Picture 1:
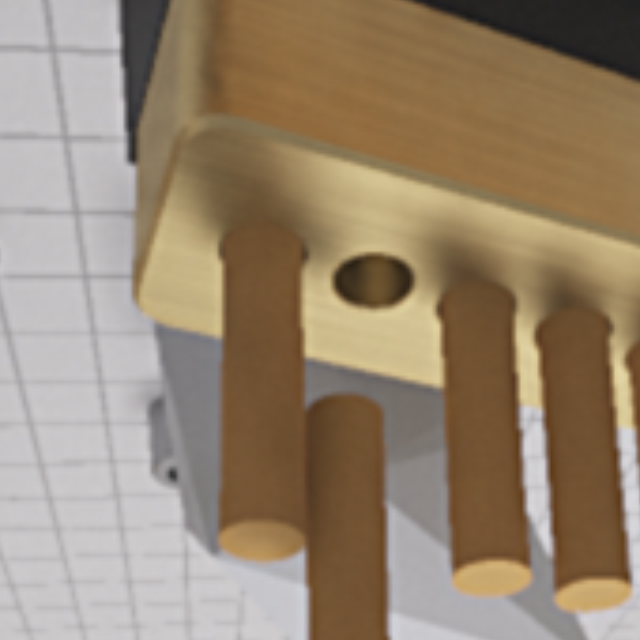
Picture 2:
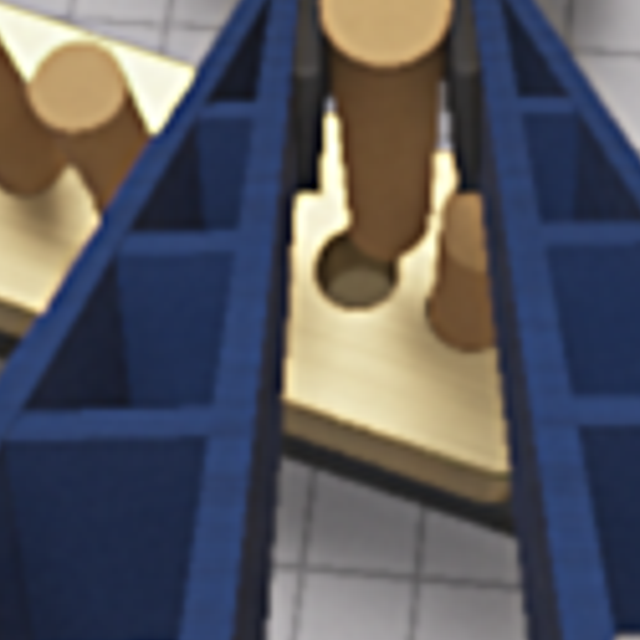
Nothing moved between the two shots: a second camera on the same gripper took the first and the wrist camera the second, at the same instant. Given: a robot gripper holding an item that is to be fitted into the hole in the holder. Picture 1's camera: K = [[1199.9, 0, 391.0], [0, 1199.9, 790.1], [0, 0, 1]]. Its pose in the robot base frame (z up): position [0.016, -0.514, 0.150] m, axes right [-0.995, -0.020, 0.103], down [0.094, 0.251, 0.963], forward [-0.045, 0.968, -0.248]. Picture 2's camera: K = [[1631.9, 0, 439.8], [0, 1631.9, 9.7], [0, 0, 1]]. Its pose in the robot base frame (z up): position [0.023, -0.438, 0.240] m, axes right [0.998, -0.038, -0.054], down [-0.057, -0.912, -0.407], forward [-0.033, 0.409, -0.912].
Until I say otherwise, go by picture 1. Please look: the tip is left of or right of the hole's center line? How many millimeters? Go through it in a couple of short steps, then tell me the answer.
Tip at (344, 416), hole at (373, 283)
Gap along the axis ≈ 18.0 mm
Pushed straight in, it lands at (342, 289)
Its miss has a component of 31.8 px left
Scale that way ≈ 8.12 px/mm
Offset = 31.8 / 8.12 = 3.9 mm
Answer: Left, 3.9 mm
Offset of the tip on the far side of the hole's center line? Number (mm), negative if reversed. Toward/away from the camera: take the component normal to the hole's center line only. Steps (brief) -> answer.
Picture 1: tip at (344, 416), hole at (373, 283)
Picture 2: tip at (389, 216), hole at (357, 268)
Let g be the gap along the axis, d the offset away from picture 1's camera, and s the offset to the right in picture 1
s ≈ -3.9 mm
In picture 1 it looks 14.6 mm out along the axis: 0.78 g + 0.63 d + 0.01 s = 14.6
In picture 2 it looks 5.1 mm out along the axis: 0.24 g + 0.97 d + 0.07 s = 5.1
Solving: g = 17.9 mm, d = 1.1 mm
Answer: 1.1
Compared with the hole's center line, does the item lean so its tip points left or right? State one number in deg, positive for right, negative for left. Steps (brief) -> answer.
Tip at (344, 416)
20 mm back along its center line: (347, 569)
If it were straight, that would be at (347, 569)
The difference has a component of 0.0 px left
At about 8.72 px/mm, that's 0.0 / 8.72 = 0.0 mm
Its tail end leans asin(0.0 / 20) = 0° that way
Answer: 0
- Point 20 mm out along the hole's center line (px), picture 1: (377, 425)
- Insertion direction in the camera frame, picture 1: [-0.03, -0.96, 0.28]
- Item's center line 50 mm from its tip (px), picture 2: (386, 48)
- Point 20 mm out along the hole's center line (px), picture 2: (352, 223)
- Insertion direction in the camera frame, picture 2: [-0.02, 0.38, 0.92]
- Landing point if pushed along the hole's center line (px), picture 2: (390, 257)
